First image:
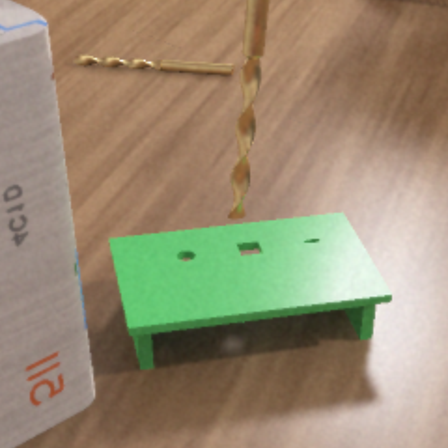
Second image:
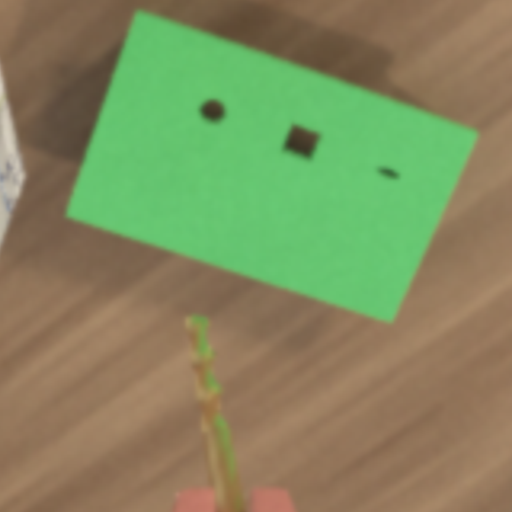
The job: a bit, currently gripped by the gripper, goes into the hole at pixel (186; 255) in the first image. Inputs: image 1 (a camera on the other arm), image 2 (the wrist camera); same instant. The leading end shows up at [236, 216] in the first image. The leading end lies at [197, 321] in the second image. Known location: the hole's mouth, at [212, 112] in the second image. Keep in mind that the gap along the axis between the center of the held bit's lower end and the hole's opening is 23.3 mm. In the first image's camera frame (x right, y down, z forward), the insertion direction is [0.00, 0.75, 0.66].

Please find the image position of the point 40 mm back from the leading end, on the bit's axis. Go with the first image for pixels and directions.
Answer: [257, 8]
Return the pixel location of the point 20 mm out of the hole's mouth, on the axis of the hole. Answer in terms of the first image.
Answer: [182, 177]
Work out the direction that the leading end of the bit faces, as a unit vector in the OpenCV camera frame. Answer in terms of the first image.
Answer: [-0.09, 0.78, 0.62]
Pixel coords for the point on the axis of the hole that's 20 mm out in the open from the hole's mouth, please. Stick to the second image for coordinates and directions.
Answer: [211, 156]
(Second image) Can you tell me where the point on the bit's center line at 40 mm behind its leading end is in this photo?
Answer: [223, 472]
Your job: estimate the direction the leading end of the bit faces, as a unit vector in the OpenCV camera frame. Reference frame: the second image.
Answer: [-0.10, -0.42, 0.90]
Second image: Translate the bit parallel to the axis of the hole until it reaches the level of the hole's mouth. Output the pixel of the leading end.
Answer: [200, 255]
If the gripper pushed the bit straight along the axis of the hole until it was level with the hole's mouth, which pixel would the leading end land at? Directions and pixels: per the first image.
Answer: [236, 312]
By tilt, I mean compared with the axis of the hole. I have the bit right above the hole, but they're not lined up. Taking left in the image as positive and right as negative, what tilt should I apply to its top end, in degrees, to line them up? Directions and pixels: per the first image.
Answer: 5°
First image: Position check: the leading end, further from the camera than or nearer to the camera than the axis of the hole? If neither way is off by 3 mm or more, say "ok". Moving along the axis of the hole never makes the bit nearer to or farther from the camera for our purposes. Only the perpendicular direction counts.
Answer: nearer
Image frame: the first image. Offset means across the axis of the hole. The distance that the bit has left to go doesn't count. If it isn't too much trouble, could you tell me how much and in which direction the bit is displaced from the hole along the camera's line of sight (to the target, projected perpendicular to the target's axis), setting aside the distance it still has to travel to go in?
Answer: 23 mm toward the camera
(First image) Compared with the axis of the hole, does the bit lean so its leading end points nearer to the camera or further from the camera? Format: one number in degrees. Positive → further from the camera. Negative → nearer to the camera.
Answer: -2
